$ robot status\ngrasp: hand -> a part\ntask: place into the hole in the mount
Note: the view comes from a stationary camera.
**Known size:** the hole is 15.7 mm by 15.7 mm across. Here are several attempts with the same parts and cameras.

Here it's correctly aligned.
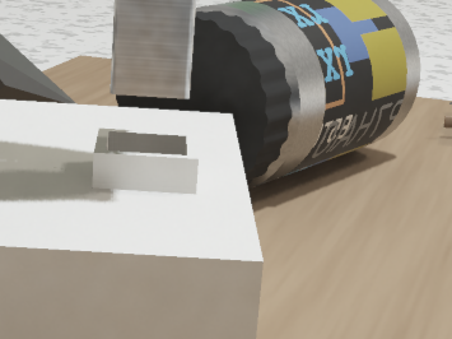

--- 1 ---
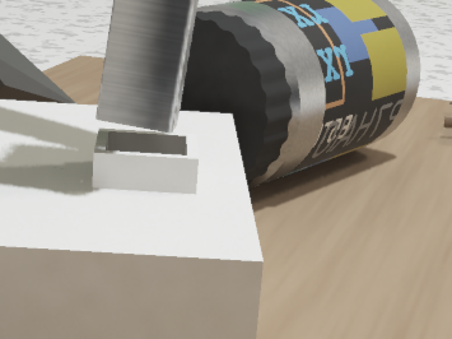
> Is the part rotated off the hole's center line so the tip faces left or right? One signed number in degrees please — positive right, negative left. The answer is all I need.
-6

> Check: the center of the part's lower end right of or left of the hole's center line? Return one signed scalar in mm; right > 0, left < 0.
-2.2

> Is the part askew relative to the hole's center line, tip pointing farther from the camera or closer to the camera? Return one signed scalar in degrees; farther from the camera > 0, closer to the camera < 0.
-6

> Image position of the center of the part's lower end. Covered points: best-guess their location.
(137, 122)

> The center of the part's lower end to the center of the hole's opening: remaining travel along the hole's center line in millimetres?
3.7 mm

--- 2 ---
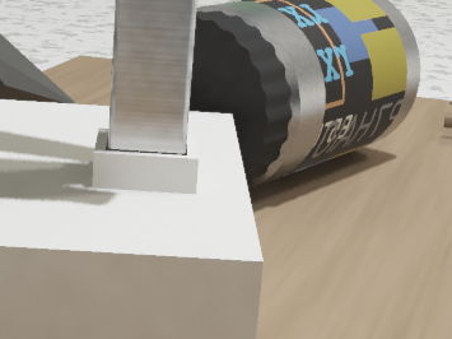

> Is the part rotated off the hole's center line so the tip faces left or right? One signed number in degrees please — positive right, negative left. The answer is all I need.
0

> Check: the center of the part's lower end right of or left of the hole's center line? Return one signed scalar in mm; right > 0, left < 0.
0.0

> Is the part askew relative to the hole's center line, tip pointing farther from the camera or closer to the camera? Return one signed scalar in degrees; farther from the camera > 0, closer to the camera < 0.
0

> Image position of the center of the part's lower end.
(147, 141)

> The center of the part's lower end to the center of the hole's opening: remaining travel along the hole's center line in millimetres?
0.2 mm

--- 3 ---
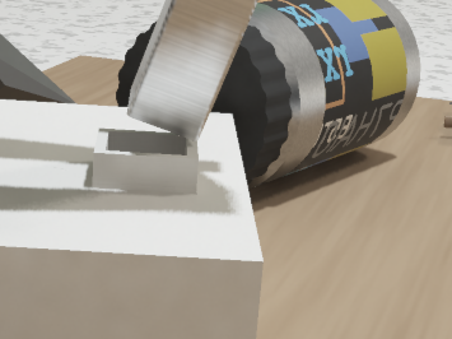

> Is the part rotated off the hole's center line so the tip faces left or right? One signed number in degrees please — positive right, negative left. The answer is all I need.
-17

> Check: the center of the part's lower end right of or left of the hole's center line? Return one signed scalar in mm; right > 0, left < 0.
+3.0

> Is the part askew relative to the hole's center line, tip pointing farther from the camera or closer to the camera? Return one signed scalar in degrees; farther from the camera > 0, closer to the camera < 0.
+11

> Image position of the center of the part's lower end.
(164, 113)

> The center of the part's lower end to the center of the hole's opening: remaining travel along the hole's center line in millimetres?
4.5 mm
